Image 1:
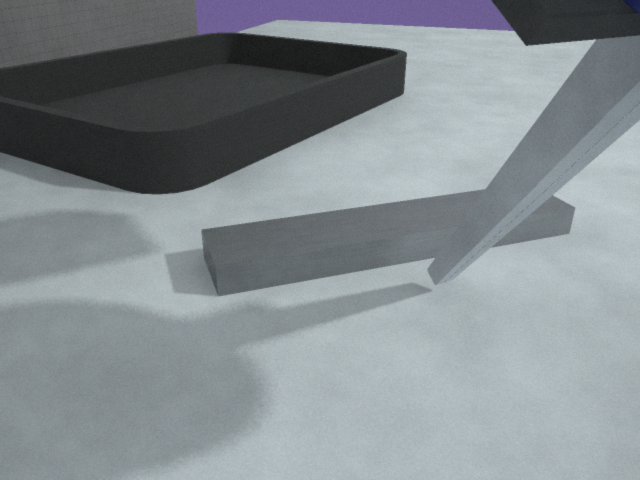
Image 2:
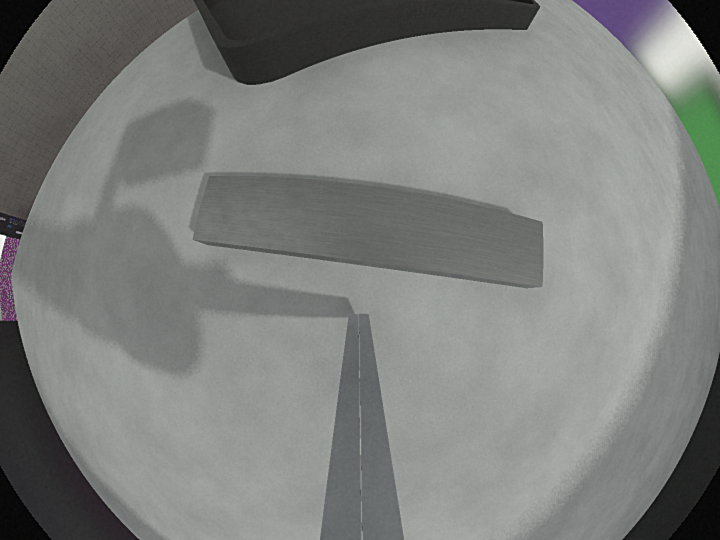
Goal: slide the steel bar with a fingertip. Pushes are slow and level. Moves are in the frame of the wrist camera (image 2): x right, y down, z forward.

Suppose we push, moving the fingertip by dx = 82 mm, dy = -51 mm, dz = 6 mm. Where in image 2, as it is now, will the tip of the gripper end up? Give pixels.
(523, 206)

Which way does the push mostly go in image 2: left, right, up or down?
right

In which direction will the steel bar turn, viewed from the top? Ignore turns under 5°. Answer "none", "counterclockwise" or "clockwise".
counterclockwise
